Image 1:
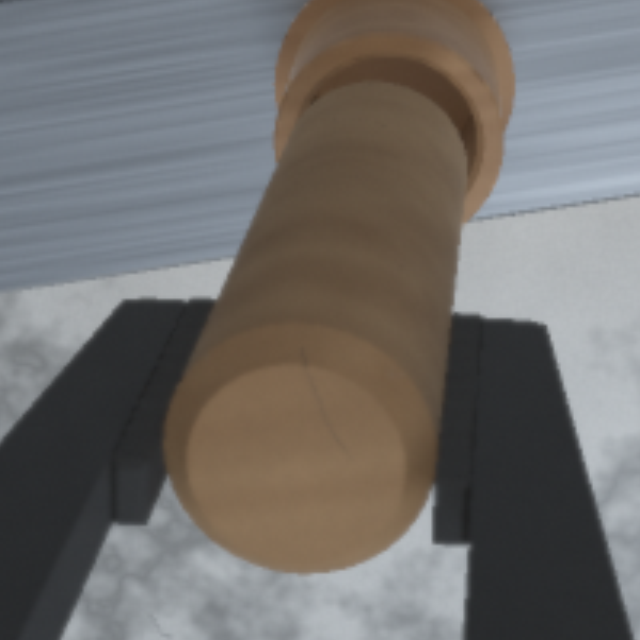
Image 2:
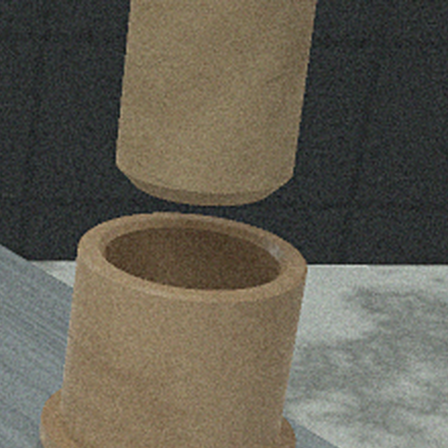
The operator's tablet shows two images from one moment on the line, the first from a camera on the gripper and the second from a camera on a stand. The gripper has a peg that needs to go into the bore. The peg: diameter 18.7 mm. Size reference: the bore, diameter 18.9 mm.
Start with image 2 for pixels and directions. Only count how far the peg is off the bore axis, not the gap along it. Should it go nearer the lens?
Yes
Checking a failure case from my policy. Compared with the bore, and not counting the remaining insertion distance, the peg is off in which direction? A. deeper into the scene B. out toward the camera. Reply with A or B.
A
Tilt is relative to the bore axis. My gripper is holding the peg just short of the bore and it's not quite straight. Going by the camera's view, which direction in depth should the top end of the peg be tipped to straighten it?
Toward the camera
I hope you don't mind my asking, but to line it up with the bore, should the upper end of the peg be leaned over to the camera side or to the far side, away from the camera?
Camera side
